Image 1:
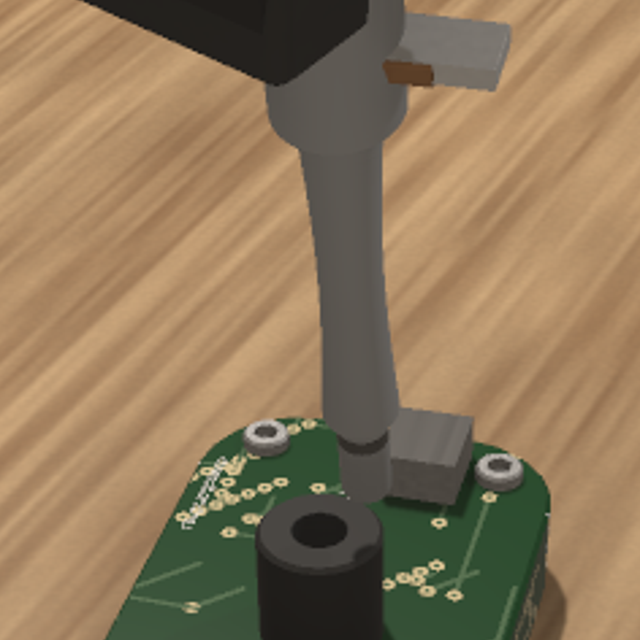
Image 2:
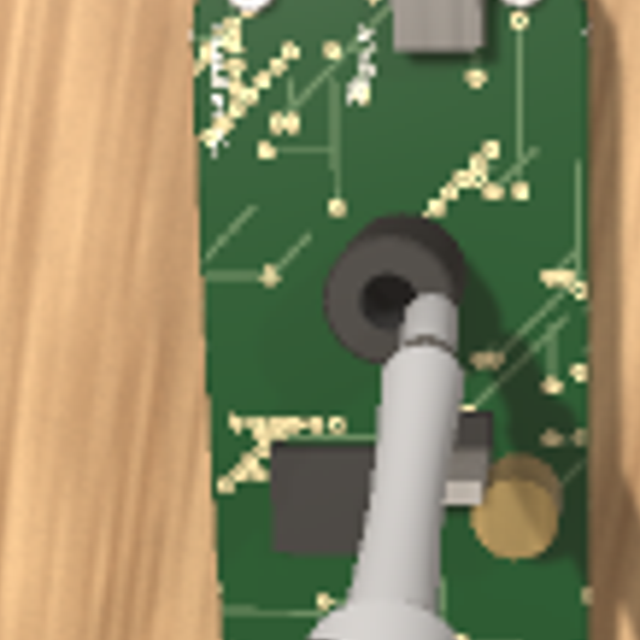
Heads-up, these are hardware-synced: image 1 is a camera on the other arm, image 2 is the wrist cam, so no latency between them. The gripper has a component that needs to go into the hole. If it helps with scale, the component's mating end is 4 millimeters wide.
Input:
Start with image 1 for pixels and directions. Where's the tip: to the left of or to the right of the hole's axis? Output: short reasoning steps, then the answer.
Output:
Tip at (366, 484), hole at (319, 530)
Gap along the axis ≈ 5.3 mm
Pushed straight in, it lands at (366, 536)
Its miss has a component of 47.2 px to the right
Scale that way ≈ 12.32 px/mm
Offset = 47.2 / 12.32 = 3.8 mm
Answer: right
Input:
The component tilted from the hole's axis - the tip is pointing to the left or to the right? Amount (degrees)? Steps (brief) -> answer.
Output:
Tip at (366, 484)
30 mm back along its center line: (346, 213)
If it were straight, that would be at (366, 140)
The difference has a component of 22.0 px to the left
At about 14.68 px/mm, that's 22.0 / 14.68 = 1.5 mm
Its rear end leans asin(1.5 / 30) = 3° that way, so its tip points to the right
Answer: right, 3 degrees
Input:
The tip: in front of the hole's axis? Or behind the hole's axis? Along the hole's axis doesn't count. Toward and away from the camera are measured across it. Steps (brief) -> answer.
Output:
Image 1: tip at (366, 484), hole at (319, 530)
Image 2: tip at (432, 316), hole at (388, 302)
Let g be the gap along the axis, d the offset away from image 1's camera, and s the offset to the right in image 1
s ≈ 3.8 mm
In image 1 it looks 3.6 mm out along the axis: 0.78 g + 0.62 d - 0.01 s = 3.6
In image 2 it looks -0.6 mm out along the axis: 0.26 g - 0.69 d - 0.68 s = -0.6
Solving: g = 5.3 mm, d = -0.9 mm
Answer: in front
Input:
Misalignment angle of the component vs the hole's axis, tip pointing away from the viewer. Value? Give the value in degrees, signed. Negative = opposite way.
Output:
16
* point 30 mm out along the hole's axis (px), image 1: (312, 202)
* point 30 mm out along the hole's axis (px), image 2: (329, 412)
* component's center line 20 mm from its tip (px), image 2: (412, 466)
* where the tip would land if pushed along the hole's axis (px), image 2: (438, 300)
